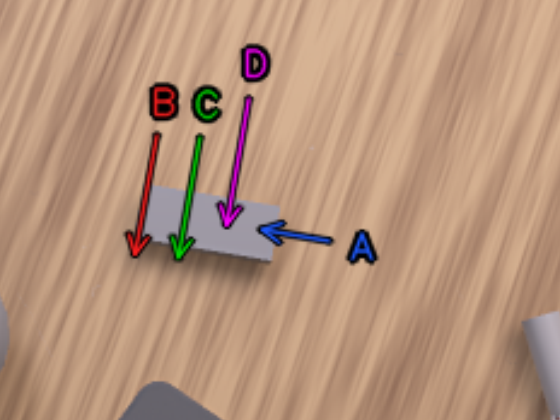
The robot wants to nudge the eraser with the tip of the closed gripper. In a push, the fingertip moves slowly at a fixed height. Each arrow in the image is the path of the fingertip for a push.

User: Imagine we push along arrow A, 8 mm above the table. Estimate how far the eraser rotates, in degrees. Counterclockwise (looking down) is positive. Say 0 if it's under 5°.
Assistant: 0
